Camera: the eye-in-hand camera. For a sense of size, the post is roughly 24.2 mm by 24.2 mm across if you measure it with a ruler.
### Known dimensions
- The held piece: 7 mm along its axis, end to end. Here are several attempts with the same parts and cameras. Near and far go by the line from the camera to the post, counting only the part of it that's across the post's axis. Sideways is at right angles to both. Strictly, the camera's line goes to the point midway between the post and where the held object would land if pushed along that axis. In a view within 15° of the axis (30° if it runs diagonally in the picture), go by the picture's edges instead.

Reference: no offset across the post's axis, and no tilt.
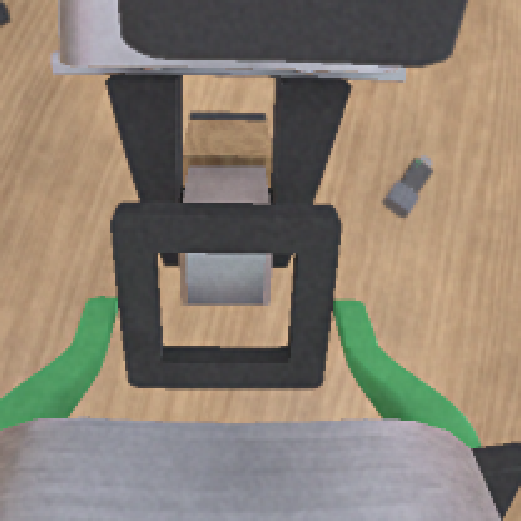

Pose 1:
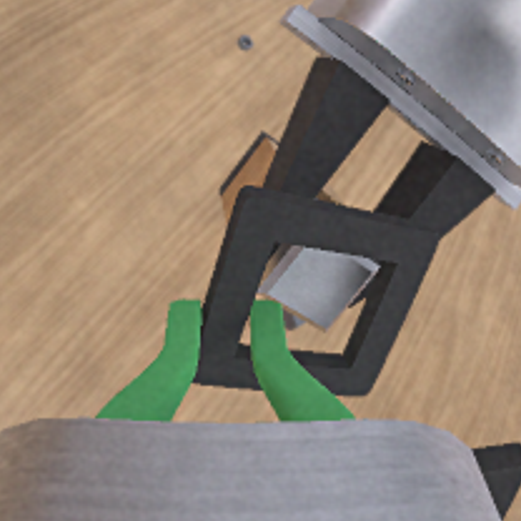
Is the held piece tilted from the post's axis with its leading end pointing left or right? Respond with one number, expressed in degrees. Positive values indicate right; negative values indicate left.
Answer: -4

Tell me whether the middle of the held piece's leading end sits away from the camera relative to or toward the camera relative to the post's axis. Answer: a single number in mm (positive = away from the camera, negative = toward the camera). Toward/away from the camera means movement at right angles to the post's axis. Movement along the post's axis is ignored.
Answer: -2.7

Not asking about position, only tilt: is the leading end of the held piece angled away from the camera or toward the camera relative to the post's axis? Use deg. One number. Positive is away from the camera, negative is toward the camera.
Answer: -6

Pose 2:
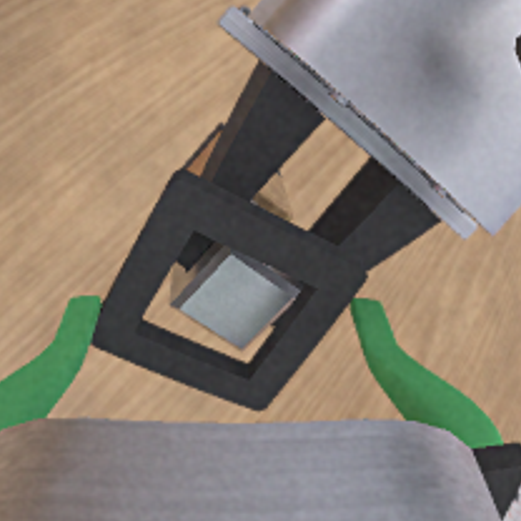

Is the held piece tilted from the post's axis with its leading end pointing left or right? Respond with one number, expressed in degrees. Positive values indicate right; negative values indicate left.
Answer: +1

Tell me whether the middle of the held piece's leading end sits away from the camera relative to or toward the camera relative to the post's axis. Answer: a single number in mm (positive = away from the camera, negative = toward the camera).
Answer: -3.6

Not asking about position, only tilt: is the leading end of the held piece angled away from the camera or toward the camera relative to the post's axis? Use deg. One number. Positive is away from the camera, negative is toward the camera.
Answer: -2

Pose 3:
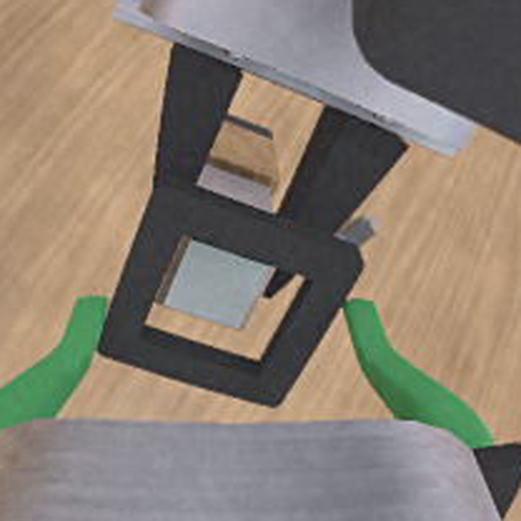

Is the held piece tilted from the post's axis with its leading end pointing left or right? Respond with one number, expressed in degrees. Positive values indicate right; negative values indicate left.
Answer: +1

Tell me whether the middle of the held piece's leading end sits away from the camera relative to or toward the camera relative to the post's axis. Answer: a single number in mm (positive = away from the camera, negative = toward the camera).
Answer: +2.4

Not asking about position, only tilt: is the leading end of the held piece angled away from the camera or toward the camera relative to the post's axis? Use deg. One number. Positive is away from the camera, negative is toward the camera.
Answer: 0

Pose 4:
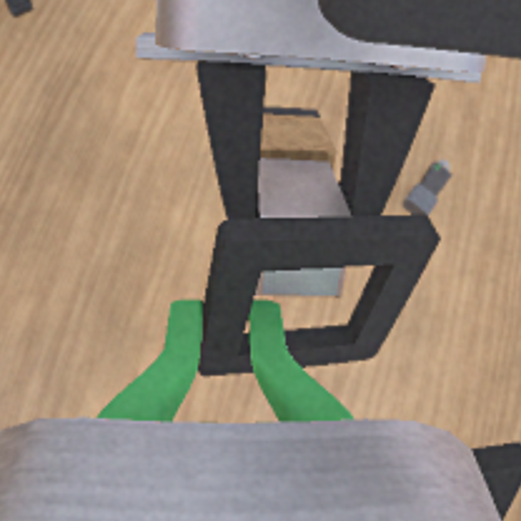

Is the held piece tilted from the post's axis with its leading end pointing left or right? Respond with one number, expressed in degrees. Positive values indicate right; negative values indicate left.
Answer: -6

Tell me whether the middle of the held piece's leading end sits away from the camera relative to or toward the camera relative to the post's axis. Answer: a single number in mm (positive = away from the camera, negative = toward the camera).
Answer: +0.5

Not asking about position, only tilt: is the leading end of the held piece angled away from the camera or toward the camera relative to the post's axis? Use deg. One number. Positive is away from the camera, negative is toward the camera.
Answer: -19

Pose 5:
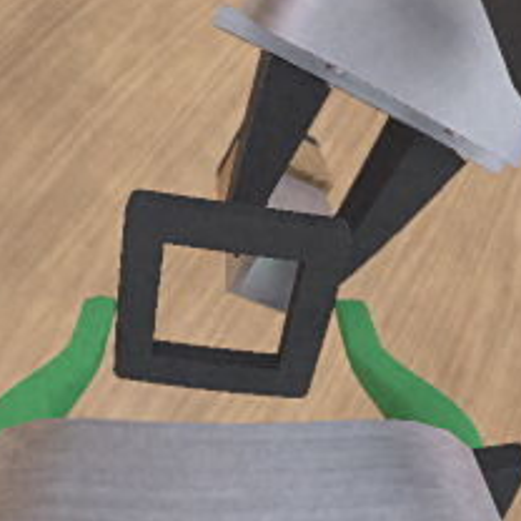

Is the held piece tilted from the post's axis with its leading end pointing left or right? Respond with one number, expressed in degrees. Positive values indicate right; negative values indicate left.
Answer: 0

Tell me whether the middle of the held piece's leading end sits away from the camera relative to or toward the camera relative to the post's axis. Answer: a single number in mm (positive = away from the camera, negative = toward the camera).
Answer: -3.5

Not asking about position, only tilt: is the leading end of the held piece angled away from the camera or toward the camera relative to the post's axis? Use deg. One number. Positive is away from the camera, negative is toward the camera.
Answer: +1

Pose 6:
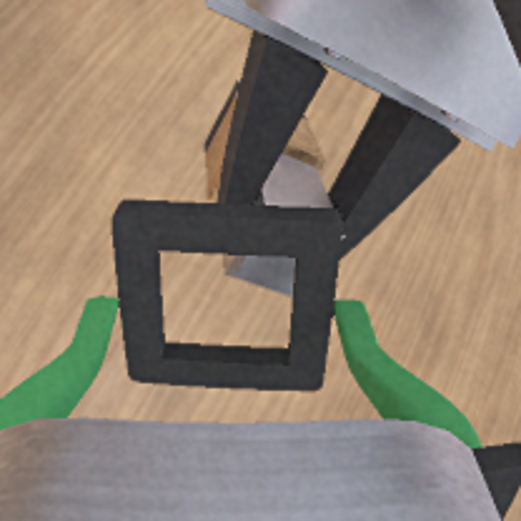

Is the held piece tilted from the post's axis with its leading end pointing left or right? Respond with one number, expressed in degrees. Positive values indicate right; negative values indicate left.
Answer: +6

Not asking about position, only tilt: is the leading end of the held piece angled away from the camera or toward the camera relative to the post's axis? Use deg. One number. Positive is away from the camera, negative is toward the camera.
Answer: +4

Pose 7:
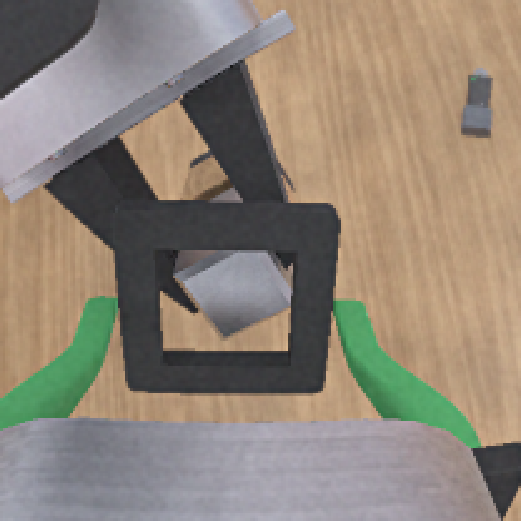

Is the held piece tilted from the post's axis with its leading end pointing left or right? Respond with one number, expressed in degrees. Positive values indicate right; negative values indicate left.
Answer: -2

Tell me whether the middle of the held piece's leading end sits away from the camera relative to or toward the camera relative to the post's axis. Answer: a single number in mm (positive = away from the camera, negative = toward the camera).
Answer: -2.7

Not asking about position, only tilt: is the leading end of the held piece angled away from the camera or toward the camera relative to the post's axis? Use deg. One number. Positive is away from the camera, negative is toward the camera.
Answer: +1
